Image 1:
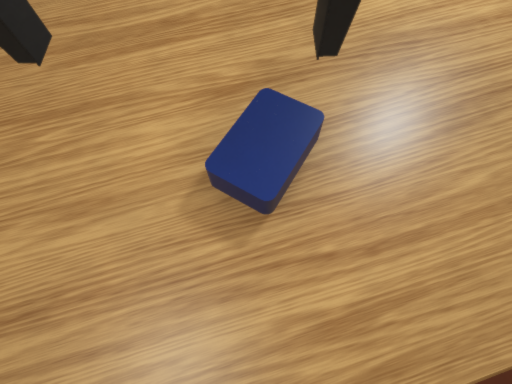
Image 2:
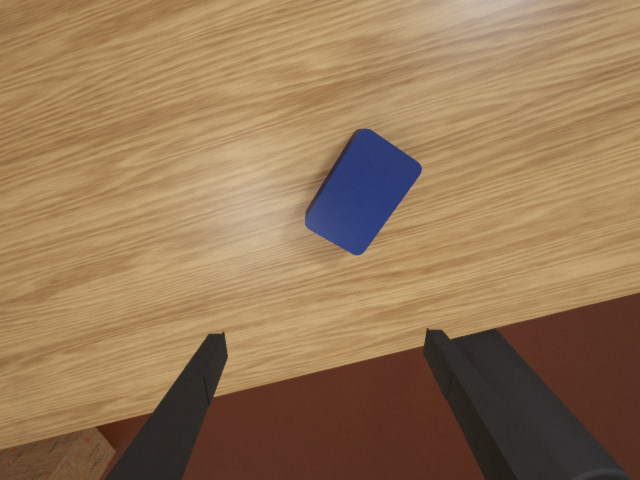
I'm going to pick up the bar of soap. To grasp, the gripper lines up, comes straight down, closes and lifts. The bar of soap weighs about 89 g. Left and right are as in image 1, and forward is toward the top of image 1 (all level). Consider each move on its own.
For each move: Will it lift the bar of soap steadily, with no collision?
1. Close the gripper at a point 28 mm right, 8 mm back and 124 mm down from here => No.
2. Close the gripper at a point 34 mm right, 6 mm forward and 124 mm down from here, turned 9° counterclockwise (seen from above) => No.
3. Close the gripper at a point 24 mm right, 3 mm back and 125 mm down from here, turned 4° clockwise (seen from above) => No.
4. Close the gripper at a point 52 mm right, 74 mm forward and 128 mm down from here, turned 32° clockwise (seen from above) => Yes.
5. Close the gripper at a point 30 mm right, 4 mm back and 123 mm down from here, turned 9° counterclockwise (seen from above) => No.
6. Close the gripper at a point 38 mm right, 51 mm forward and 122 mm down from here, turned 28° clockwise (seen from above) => Yes.
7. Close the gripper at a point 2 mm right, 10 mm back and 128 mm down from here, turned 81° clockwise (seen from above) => No.
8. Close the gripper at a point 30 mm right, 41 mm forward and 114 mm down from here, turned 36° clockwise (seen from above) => Yes.
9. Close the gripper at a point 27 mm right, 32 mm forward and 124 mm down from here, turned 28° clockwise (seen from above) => Yes.
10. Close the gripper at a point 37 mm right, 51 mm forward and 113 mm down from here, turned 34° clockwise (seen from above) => Yes.
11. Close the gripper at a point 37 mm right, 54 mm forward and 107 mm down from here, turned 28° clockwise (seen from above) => No.
